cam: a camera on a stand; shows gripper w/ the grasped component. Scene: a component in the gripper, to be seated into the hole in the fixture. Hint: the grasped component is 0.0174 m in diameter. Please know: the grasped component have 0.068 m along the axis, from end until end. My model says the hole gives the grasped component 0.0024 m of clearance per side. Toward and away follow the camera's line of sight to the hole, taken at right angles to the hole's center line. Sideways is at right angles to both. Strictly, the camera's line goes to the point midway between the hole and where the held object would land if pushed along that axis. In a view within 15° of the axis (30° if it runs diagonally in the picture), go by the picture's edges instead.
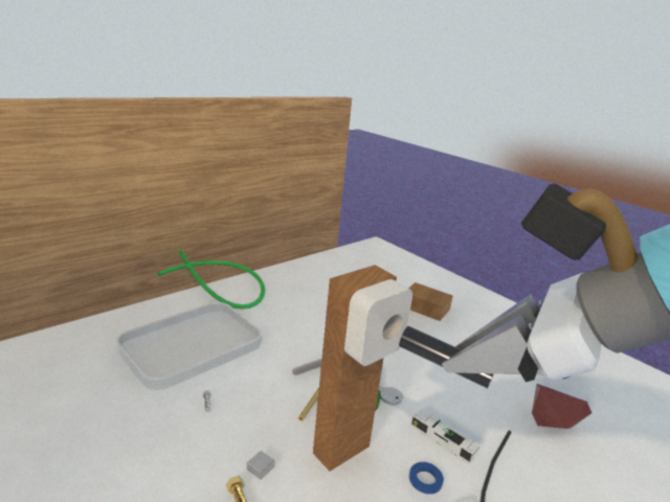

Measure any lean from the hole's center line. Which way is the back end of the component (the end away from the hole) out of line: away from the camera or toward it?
Away from the camera
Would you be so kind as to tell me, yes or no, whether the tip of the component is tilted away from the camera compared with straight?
No
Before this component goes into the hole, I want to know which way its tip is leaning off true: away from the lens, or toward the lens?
Toward the lens
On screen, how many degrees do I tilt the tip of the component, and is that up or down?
9°, up
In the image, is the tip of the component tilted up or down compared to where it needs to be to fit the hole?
down
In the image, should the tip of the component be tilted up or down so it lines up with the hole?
up
